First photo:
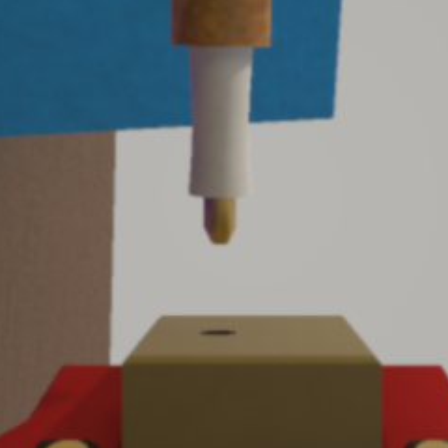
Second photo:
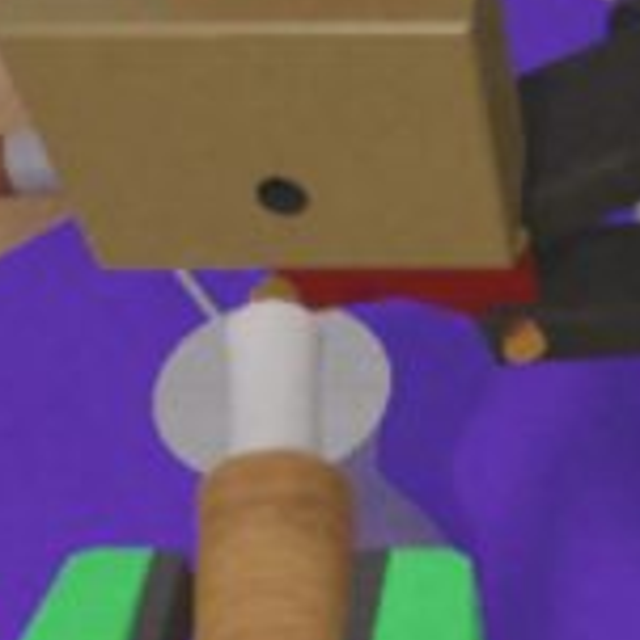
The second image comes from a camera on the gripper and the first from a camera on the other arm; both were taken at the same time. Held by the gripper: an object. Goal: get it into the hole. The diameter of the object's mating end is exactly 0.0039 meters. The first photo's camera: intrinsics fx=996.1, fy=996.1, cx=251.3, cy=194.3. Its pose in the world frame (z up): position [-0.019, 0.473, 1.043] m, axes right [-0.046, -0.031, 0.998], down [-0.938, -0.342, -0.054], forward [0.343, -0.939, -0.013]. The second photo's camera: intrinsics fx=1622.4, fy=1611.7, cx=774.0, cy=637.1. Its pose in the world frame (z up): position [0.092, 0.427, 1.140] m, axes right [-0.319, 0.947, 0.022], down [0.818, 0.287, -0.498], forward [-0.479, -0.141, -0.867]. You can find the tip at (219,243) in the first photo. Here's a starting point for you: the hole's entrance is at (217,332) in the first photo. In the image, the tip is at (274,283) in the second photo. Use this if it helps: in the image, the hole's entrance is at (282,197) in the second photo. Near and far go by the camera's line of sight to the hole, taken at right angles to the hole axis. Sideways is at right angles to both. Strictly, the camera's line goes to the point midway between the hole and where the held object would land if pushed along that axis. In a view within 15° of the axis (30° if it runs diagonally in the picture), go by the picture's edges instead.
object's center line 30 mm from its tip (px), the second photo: (278,569)
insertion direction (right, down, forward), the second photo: [-0.02, -0.84, 0.54]
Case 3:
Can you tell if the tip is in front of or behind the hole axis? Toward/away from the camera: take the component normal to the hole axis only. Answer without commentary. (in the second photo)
in front
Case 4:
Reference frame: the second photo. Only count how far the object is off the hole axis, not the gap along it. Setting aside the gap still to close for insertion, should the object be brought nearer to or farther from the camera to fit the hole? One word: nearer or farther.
farther
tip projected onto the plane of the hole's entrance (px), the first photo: (219,333)
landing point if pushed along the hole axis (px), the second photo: (293,194)
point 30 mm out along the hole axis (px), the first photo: (217,83)
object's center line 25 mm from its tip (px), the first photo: (220,30)
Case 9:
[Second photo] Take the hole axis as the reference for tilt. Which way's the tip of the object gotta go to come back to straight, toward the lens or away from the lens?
Toward
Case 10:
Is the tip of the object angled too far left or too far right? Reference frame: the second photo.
Too far left
